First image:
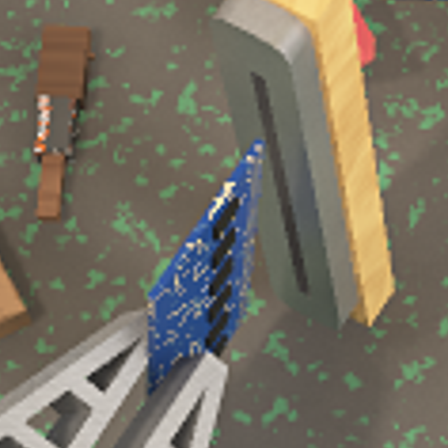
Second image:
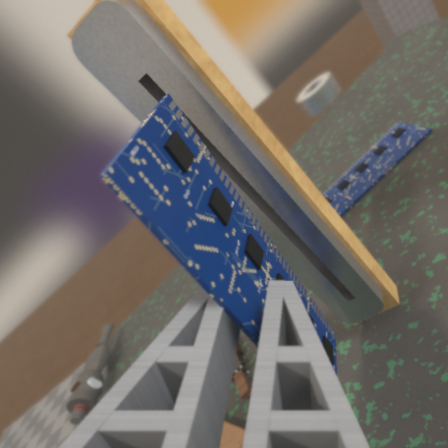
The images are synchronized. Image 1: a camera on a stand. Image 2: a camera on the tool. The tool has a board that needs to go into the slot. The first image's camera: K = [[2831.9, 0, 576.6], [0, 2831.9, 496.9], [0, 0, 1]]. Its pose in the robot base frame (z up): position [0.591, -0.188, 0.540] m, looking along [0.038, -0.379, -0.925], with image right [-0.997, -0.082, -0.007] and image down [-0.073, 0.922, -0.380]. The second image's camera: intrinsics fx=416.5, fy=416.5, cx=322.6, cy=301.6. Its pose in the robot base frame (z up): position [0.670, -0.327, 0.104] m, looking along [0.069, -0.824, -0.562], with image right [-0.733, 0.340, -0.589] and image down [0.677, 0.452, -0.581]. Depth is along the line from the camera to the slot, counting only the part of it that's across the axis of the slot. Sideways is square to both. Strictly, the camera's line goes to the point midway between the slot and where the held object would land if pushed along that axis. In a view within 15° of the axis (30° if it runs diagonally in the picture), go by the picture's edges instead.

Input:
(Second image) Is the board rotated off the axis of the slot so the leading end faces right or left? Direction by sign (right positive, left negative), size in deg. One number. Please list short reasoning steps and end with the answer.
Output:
Leading end at (269, 241)
30 mm back along its center line: (256, 319)
If it were straight, that would be at (255, 320)
The difference has a component of 1.3 px right
At about 4.44 px/mm, that's 1.3 / 4.44 = 0.3 mm
Its rear end leans asin(0.3 / 30) = 1° that way, so its leading end points left
So: -1
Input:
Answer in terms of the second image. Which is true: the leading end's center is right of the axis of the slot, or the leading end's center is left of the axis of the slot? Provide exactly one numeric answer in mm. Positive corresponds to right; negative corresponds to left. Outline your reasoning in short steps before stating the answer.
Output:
Leading end at (269, 241), slot at (268, 211)
Gap along the axis ≈ 8.5 mm
Pushed straight in, it lands at (272, 224)
Its miss has a component of 5.9 px right
Scale that way ≈ 3.49 px/mm
Offset = 5.9 / 3.49 = 1.7 mm
So: 1.7
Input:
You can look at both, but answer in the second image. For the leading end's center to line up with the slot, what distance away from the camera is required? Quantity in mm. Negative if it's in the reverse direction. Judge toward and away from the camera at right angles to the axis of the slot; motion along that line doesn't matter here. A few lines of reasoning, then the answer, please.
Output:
The second image: leading end at (269, 241), slot at (268, 211)
The first image: leading end at (252, 231), slot at (283, 192)
Let g be the gap along the axis, d the offset away from the second image's camera, and s the offset to the right in the second image
s ≈ 1.7 mm
In the second image it looks 8.1 mm out along the axis: 0.55 g + 0.84 d - 0.01 s = 8.1
In the first image it looks 9.5 mm out along the axis: 0.94 g + 0.31 d + 0.17 s = 9.5
Solving: g = 8.4 mm, d = 4.1 mm
So: -4.1
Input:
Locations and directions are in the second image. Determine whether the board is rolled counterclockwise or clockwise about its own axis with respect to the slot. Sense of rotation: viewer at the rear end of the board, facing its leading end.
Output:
Clockwise
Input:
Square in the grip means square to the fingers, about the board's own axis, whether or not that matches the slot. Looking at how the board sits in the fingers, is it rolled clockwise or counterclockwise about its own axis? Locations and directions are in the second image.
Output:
Counterclockwise
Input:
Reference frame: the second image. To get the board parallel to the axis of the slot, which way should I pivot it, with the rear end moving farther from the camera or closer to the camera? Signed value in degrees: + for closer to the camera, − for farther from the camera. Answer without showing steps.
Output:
-1
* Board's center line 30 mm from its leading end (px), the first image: (167, 355)
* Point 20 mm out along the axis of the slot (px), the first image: (225, 273)
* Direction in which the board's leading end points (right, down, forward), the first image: [0.49, -0.81, 0.33]
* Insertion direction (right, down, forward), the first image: [0.51, -0.80, 0.32]
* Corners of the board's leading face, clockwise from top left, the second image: (169, 105), (175, 102), (333, 329), (329, 330)
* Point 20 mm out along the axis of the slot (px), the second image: (260, 254)
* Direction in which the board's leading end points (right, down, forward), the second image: [0.00, -0.69, 0.72]
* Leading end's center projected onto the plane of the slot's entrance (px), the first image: (276, 197)
